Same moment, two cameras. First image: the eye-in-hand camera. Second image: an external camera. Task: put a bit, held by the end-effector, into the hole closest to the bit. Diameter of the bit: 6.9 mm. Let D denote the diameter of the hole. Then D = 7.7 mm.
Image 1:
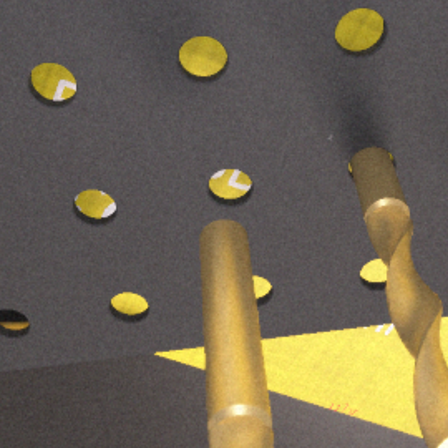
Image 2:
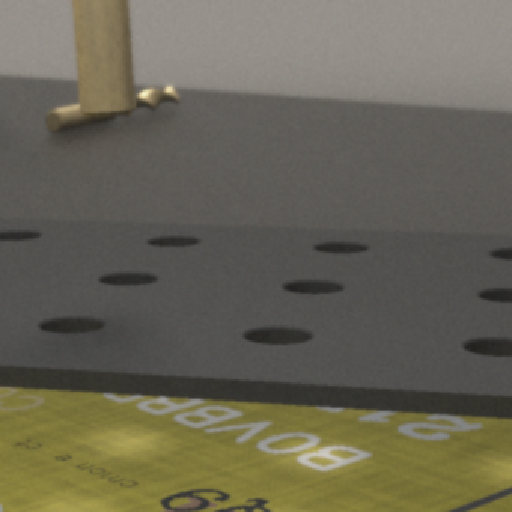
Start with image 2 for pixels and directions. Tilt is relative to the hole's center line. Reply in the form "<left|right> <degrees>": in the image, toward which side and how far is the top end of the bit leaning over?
left 3
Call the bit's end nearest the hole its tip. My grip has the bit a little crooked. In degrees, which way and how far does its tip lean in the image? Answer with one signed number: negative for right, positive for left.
-3°
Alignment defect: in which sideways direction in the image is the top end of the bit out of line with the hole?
Left
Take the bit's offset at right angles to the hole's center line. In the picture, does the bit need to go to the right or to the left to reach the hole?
It needs to go to the right.
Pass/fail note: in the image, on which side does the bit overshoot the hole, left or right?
Left
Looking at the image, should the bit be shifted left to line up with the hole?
No
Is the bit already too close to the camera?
Yes
